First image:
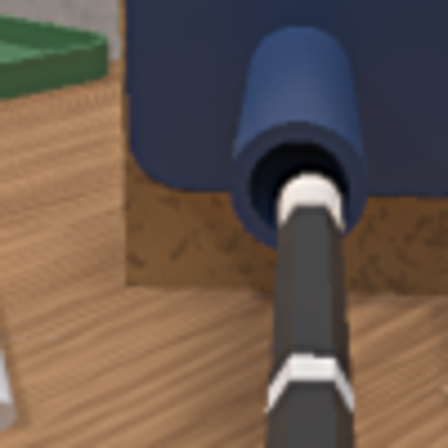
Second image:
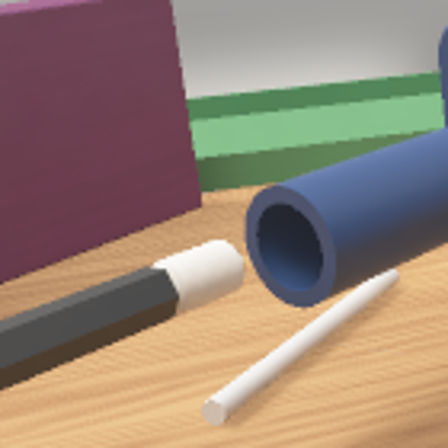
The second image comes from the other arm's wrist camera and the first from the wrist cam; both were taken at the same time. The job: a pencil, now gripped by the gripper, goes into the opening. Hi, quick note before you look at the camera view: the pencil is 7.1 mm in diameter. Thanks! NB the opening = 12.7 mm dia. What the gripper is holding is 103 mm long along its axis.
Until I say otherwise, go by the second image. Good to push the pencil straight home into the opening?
Yes. It's lined up and straight, so push it straight in.
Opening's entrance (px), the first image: [298, 188]
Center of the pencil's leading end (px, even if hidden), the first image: [310, 202]
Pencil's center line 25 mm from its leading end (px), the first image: [310, 275]
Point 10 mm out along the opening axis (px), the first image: [298, 212]
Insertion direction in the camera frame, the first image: [0.09, -0.49, 0.87]
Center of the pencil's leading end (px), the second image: [231, 264]
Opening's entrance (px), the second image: [289, 247]
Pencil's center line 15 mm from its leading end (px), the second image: [125, 305]
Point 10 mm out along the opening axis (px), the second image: [229, 271]
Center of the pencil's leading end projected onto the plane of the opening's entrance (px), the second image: [295, 238]
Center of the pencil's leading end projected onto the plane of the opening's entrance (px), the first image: [310, 177]
